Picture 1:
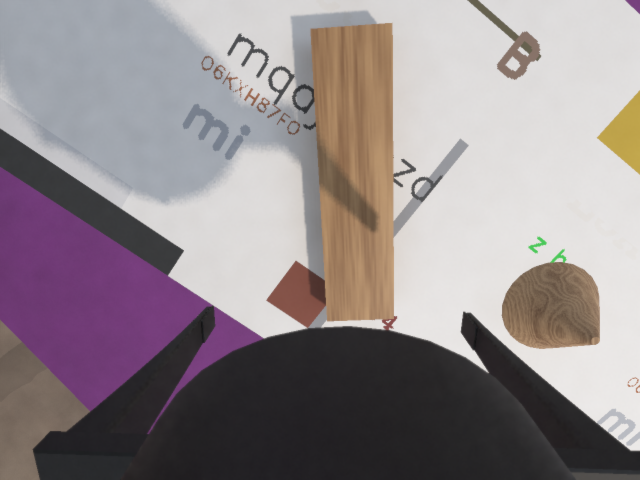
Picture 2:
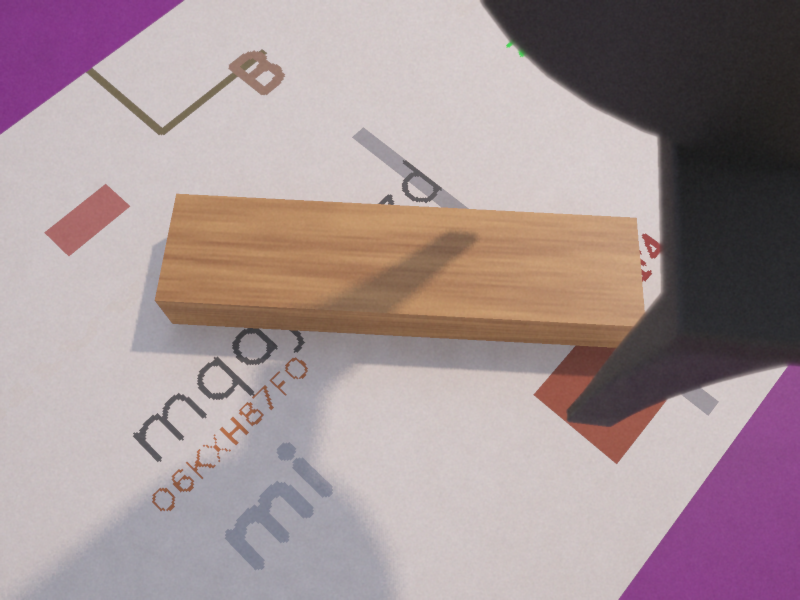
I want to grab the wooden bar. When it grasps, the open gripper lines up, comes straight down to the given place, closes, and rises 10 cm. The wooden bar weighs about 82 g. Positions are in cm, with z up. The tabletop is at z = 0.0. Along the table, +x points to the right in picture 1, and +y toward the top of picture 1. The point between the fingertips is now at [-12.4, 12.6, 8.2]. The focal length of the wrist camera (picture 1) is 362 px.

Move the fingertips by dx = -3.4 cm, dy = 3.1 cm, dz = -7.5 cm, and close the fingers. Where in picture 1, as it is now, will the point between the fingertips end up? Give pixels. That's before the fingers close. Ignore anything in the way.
[279, 214]

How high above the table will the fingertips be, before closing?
0.7 cm

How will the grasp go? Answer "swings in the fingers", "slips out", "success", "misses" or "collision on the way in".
collision on the way in

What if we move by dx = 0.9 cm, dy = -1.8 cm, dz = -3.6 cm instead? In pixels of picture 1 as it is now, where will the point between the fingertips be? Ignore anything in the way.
[353, 318]

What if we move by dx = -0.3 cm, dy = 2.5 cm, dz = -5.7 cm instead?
[330, 230]
